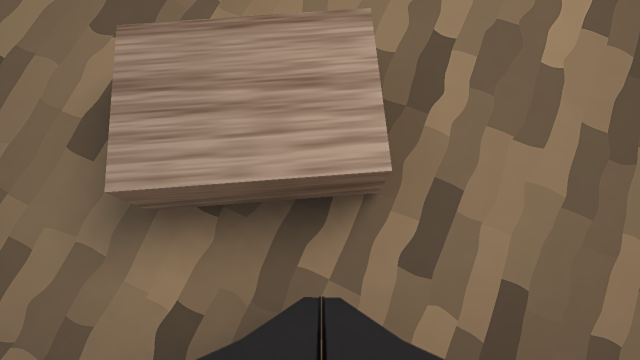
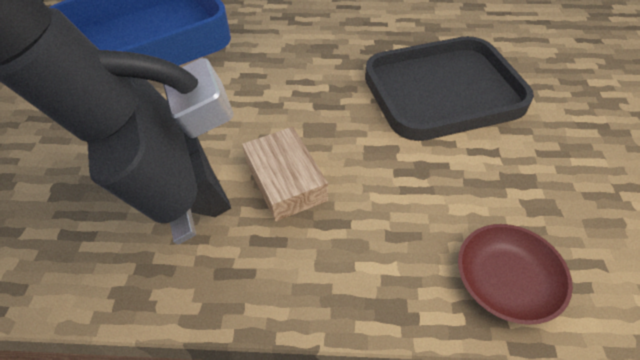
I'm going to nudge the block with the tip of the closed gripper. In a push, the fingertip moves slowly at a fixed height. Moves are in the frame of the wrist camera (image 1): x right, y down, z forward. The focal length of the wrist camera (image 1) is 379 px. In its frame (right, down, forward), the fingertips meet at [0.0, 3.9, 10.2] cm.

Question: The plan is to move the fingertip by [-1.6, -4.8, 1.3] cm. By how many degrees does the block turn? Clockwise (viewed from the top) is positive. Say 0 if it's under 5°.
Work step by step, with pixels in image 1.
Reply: The push goes from [321, 324] to [268, 150].
In image 1, it goes mostly up.
The center of mass is at [254, 113].
The push's line passes through the center of mass.
Pushing up, through the center of mass, slides it with almost no turn.
Answer: 0

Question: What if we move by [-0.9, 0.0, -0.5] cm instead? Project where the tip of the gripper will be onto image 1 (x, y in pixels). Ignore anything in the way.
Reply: [284, 332]

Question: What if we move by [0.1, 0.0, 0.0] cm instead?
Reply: [326, 325]
